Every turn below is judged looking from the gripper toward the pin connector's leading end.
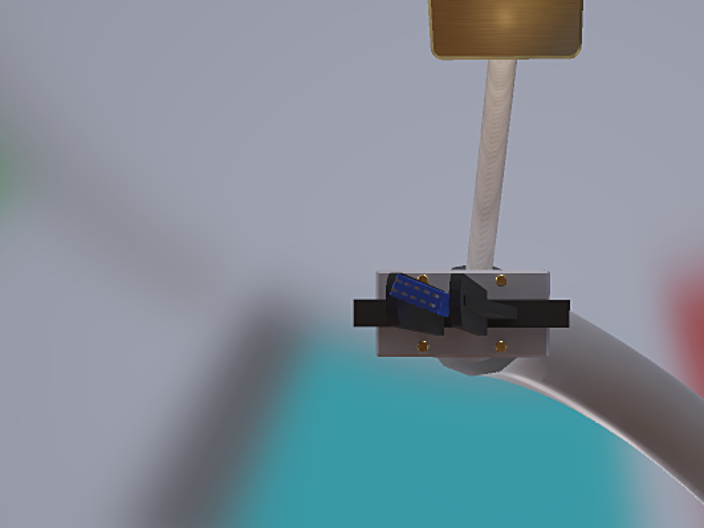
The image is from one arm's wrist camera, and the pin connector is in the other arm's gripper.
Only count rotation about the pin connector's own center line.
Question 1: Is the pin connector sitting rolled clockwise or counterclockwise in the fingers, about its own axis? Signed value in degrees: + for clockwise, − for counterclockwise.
-21.5

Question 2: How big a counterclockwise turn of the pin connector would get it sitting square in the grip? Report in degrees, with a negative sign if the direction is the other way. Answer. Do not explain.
-21.5
